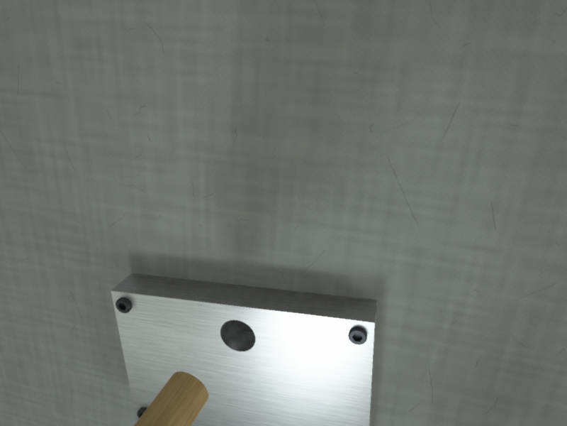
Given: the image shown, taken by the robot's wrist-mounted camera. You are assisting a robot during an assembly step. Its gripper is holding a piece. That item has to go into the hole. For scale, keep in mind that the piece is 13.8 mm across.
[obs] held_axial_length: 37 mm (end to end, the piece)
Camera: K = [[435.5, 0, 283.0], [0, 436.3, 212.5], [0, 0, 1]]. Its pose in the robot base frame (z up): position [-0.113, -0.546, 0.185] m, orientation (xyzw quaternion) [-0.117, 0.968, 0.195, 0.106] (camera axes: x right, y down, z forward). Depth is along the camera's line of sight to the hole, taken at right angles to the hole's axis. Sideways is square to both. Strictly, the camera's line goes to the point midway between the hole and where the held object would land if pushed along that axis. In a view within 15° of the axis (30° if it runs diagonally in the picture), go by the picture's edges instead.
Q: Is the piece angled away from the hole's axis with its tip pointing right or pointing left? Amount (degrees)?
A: 3 degrees right
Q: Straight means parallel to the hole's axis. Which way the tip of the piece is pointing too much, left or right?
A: It points too much to the right.
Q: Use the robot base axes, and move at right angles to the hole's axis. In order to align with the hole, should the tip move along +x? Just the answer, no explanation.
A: no
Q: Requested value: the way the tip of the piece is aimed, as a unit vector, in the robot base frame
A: [-0.11, -0.17, -0.98]
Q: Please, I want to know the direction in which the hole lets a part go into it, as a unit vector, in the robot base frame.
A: [0.00, 0.00, -1.00]
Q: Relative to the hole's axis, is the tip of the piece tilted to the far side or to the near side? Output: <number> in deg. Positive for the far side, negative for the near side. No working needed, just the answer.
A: -11
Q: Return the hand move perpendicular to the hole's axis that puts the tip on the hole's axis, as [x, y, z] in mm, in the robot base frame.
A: [-5.4, -0.1, 0.0]
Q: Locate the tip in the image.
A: (189, 387)
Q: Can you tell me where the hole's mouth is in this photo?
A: (237, 335)
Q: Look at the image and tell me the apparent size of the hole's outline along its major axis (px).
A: 37
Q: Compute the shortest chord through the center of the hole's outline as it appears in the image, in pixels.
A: 29
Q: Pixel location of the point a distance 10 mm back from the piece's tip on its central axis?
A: (171, 413)
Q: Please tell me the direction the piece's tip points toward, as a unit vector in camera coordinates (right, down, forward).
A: [0.38, -0.47, 0.80]
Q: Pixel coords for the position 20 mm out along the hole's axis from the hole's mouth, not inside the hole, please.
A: (217, 371)
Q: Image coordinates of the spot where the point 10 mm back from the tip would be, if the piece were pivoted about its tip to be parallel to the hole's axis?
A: (175, 411)
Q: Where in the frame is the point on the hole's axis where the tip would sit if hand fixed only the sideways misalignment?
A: (205, 392)
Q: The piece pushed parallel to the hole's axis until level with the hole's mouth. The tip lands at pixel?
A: (224, 331)
